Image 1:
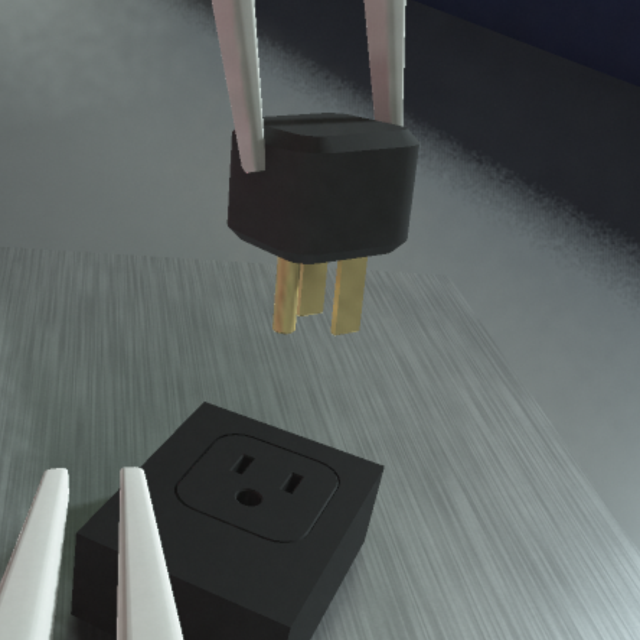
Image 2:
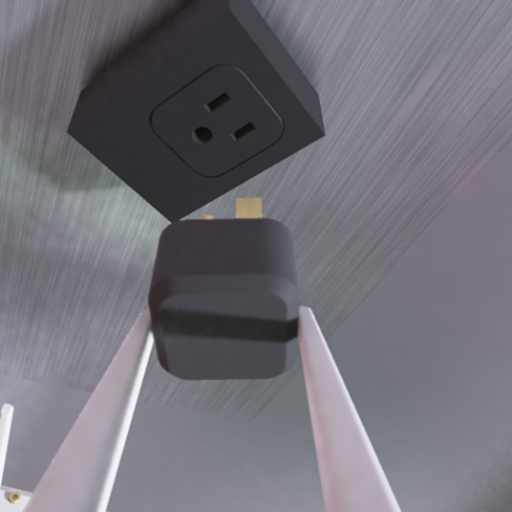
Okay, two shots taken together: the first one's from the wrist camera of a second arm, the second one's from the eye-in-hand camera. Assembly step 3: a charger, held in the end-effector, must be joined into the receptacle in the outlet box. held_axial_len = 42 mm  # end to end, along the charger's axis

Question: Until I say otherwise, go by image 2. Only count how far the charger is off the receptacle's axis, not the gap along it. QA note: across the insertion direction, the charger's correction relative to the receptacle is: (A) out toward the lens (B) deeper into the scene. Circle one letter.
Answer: A
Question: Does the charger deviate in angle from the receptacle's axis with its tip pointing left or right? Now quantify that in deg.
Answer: Right, 1 deg
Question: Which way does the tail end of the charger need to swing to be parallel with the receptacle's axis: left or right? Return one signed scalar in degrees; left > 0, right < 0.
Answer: -1
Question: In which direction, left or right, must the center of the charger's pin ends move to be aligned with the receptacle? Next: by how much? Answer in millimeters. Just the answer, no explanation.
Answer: Left, 4.3 mm
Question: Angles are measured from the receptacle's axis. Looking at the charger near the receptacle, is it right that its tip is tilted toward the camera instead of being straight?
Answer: No
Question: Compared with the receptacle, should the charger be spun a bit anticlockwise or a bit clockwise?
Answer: anticlockwise
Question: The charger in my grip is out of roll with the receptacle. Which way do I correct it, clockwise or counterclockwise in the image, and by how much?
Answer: Counterclockwise, by 35°.
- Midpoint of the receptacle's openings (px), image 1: x=258, y=484
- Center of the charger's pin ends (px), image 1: x=306, y=327
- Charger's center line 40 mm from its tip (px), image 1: x=323, y=134
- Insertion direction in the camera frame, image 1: [-0.08, 0.85, 0.52]
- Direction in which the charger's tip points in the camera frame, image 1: [-0.01, 0.92, 0.40]
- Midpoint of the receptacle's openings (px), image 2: x=217, y=125
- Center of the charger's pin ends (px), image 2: x=229, y=220
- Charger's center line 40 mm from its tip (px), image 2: x=225, y=332
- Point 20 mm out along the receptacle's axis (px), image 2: x=215, y=166
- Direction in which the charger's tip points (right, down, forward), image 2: [-0.01, -0.62, 0.79]
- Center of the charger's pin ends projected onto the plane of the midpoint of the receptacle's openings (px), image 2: x=231, y=127
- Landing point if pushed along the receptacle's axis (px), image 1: x=276, y=482
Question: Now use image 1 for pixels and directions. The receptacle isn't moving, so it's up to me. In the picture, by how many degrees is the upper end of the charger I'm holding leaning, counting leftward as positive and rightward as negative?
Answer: 6°
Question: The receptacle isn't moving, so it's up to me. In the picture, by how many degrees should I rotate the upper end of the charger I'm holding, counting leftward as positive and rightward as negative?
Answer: -6°
